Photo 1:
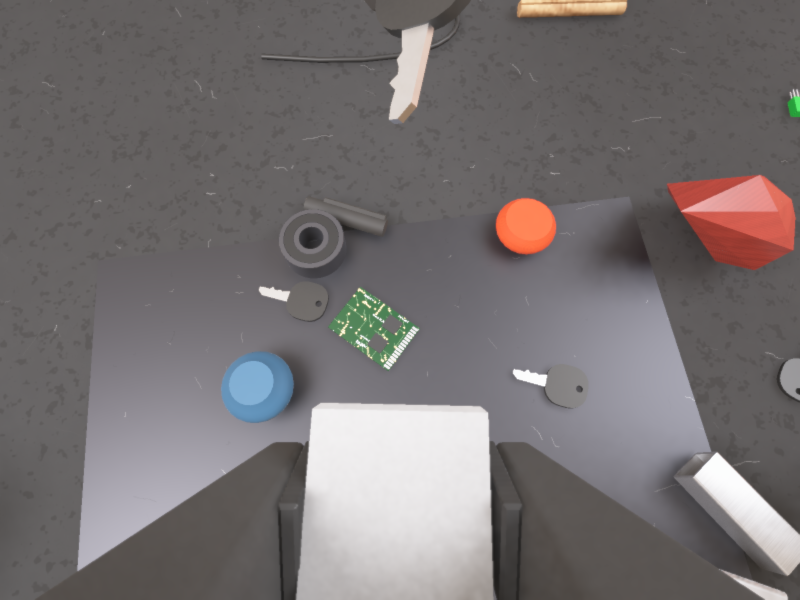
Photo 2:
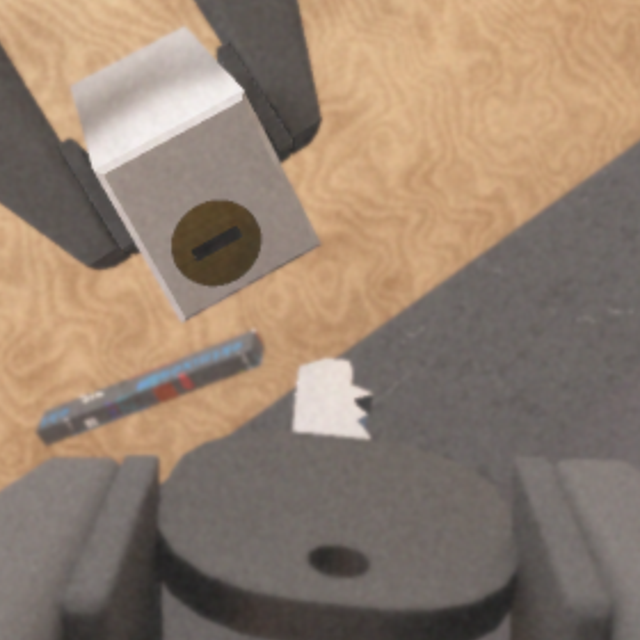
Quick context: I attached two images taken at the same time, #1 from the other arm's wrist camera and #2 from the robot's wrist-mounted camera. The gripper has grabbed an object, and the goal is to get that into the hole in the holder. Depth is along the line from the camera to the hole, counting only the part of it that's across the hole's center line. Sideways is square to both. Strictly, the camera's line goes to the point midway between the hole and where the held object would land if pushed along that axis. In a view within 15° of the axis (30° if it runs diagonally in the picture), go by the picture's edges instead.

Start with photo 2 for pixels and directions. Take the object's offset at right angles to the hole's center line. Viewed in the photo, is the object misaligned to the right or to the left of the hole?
Right

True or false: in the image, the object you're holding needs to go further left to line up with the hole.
True

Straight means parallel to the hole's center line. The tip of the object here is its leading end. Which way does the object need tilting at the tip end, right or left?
Left

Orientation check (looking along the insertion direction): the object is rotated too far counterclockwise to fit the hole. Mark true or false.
False

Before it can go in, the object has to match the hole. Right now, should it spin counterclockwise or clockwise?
counterclockwise

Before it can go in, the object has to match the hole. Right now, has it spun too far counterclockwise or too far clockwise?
clockwise

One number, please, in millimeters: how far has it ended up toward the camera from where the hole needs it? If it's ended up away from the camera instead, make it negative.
+6.0 mm

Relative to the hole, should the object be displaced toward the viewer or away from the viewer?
Away from the viewer

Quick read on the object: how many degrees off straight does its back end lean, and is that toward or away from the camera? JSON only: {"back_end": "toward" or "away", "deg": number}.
{"back_end": "toward", "deg": 14}

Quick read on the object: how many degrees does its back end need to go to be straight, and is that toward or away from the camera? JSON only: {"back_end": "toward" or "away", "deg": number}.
{"back_end": "away", "deg": 14}

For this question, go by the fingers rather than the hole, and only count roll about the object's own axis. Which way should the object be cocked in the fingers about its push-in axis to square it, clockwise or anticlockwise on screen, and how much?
anticlockwise, 6°

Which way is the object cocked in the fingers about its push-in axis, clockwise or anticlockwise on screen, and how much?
clockwise, 6°
